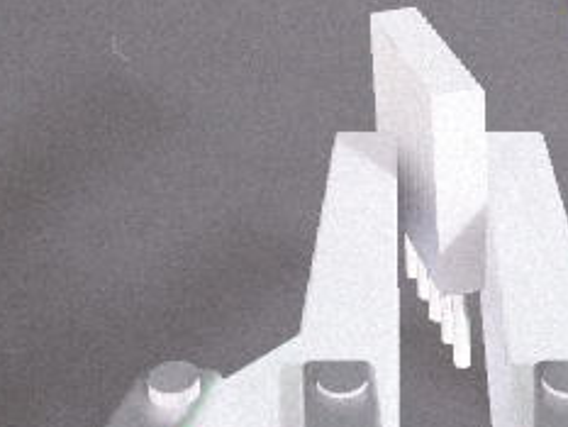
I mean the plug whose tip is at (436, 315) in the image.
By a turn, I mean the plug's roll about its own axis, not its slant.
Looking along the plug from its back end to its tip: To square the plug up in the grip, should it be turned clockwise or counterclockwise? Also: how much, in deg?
Clockwise, 16 deg

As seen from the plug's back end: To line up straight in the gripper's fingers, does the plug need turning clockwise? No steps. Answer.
Yes
